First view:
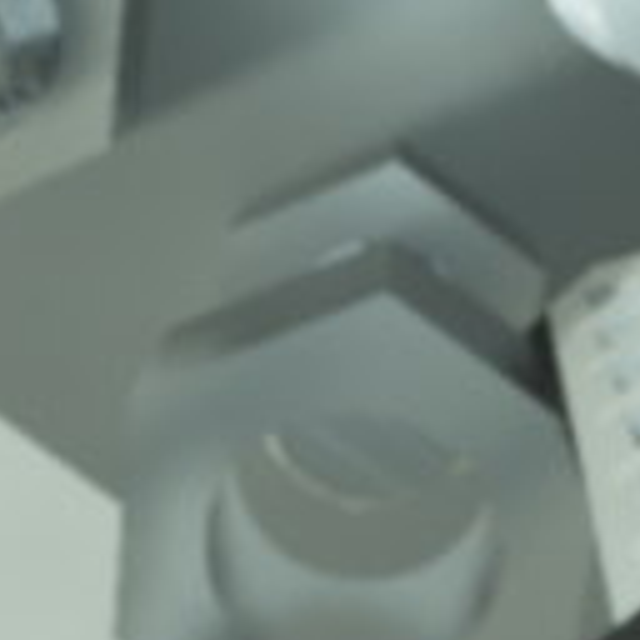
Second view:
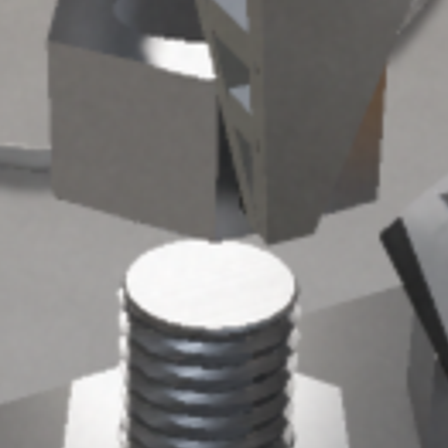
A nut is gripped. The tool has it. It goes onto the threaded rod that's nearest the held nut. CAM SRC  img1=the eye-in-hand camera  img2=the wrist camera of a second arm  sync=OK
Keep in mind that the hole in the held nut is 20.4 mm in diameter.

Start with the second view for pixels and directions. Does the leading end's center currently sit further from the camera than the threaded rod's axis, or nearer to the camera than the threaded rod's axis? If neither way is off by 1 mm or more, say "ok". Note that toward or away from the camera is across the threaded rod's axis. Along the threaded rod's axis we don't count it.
ok

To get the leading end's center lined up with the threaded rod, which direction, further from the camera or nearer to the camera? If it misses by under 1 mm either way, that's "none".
none

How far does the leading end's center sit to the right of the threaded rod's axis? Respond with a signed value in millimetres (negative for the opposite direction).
0

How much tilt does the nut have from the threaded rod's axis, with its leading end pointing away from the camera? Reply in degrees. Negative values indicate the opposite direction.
0
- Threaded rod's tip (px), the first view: (368, 405)
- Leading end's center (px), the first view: (362, 464)
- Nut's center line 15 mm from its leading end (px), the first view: (354, 542)
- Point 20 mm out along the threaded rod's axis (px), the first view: (360, 488)
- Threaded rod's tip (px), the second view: (210, 281)
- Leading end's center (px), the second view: (213, 160)
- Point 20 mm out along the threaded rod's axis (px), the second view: (215, 115)
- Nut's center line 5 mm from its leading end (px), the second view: (214, 116)
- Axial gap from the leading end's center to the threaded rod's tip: 15 mm
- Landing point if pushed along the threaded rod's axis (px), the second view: (210, 281)
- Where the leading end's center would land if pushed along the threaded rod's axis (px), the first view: (368, 405)

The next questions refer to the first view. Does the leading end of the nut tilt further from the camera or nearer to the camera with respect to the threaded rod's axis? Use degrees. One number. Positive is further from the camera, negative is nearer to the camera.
-1
